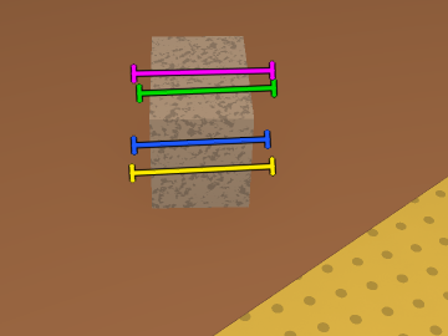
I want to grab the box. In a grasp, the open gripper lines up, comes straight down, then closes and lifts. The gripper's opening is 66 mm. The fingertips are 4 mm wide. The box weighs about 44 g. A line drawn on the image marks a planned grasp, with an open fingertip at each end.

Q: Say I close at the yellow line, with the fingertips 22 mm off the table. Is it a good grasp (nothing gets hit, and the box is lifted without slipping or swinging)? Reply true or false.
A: true
